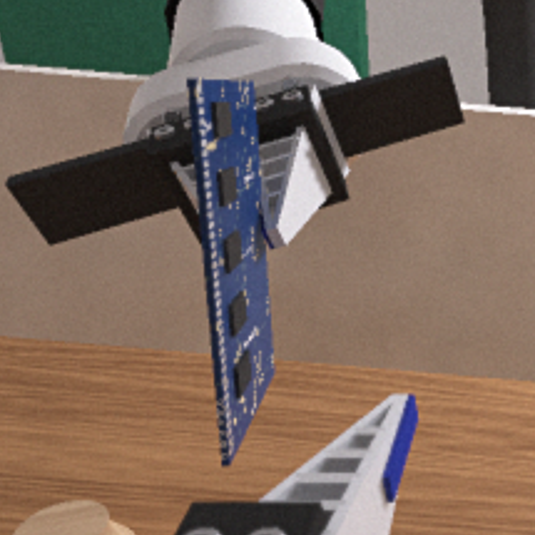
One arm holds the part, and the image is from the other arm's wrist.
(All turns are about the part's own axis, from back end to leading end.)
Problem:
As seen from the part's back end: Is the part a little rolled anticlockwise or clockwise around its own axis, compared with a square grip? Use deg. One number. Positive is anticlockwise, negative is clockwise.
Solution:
17
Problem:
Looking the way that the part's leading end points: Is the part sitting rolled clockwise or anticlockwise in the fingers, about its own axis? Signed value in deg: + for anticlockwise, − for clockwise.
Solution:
17
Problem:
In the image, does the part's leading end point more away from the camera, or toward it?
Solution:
toward
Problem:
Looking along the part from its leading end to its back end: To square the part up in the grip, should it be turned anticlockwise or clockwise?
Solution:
anticlockwise
